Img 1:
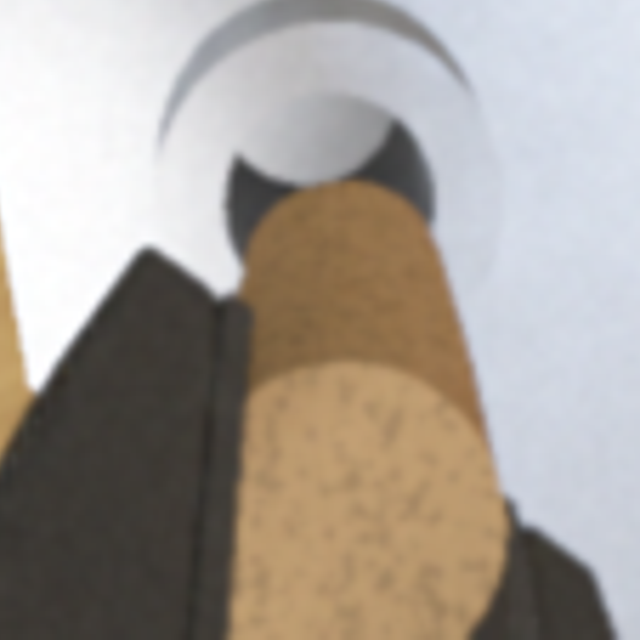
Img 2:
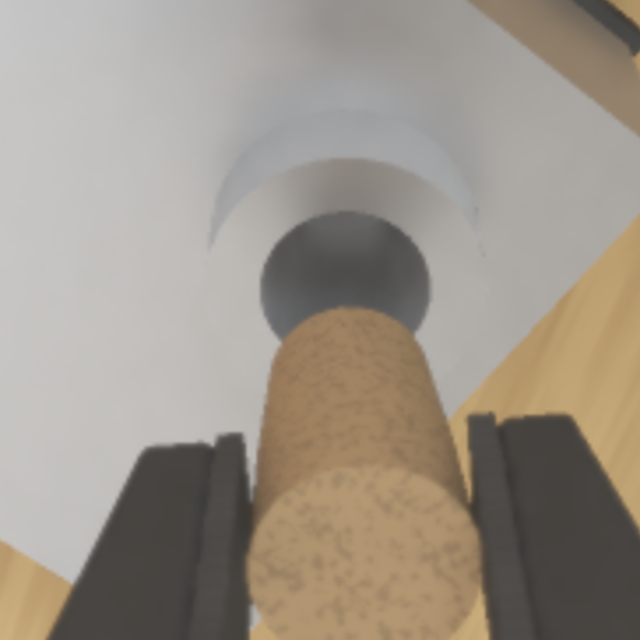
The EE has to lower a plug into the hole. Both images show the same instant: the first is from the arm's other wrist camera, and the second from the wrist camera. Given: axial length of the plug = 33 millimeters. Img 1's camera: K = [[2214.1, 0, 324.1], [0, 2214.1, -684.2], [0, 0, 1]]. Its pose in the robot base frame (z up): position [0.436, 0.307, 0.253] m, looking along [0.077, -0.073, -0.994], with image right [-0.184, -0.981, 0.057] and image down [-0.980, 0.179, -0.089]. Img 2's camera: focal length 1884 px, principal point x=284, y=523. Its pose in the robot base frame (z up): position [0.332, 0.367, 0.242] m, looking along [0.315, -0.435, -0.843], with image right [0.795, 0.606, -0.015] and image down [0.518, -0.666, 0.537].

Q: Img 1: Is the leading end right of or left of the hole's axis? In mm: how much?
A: Left, 0.1 mm
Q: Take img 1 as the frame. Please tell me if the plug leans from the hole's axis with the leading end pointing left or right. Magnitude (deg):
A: Right, 4 degrees
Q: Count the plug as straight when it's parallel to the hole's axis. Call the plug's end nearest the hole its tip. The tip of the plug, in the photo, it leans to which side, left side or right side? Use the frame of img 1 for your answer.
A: right
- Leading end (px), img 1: x=343, y=285
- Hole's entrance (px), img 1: x=329, y=202
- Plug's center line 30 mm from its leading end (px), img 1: x=345, y=495
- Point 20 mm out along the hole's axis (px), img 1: x=347, y=293
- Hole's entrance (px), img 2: x=345, y=291
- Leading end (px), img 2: x=349, y=382
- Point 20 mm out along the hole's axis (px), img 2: x=347, y=390
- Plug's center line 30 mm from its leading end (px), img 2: x=363, y=548
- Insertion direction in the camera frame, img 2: [0.02, -0.54, 0.84]
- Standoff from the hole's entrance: 18.6 mm
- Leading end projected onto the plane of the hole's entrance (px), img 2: x=346, y=291
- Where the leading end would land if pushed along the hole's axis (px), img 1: x=327, y=201
